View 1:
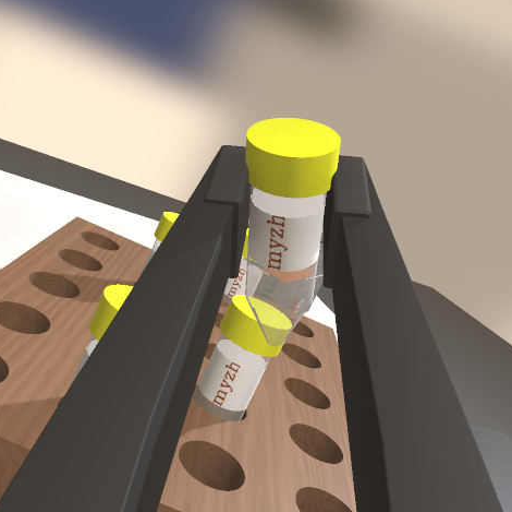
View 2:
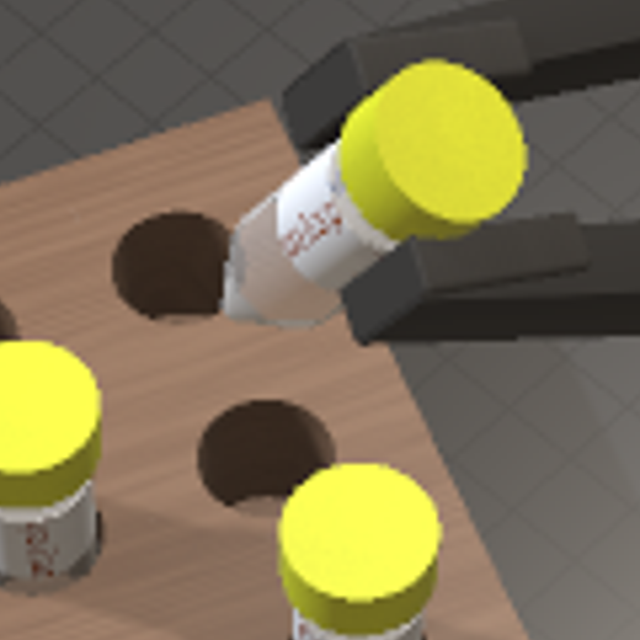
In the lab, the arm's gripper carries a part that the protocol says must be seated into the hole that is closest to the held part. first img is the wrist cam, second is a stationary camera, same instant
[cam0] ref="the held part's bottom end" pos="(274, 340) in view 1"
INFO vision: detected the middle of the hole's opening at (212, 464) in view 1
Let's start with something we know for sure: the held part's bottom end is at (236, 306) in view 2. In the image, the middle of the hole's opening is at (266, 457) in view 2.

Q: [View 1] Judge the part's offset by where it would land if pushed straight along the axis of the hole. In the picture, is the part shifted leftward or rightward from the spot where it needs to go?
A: It's shifted rightward.
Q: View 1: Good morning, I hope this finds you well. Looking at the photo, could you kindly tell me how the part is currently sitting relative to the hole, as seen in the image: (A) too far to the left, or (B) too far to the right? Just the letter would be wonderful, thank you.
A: B
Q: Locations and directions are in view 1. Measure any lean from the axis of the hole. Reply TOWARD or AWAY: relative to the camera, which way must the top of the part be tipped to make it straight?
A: AWAY
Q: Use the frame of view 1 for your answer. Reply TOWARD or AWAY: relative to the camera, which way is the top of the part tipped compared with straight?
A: TOWARD
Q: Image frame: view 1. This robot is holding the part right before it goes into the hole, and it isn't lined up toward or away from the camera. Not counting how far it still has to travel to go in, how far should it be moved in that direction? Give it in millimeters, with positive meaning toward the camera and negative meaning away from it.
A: +3 mm
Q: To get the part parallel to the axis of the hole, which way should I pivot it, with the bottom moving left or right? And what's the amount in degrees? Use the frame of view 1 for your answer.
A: 15 deg left
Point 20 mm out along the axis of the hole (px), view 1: (244, 397)
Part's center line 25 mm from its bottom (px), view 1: (282, 260)
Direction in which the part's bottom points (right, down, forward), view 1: [-0.06, 0.87, 0.48]
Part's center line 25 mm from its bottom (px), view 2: (326, 237)
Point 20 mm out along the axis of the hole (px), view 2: (264, 375)
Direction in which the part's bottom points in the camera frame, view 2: [-0.43, 0.26, 0.86]
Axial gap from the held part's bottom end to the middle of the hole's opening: 36 mm
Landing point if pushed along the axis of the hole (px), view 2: (240, 456)
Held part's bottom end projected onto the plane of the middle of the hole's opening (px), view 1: (217, 459)
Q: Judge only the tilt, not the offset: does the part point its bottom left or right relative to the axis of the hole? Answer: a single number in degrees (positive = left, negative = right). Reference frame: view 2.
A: 27
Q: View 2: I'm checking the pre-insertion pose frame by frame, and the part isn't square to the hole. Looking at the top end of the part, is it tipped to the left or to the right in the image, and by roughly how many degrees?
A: To the right, about 27°
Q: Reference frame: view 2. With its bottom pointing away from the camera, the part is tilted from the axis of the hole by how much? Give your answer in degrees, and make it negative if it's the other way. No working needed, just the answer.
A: 13
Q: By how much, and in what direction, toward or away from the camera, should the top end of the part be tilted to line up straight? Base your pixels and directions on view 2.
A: 13° away from the camera
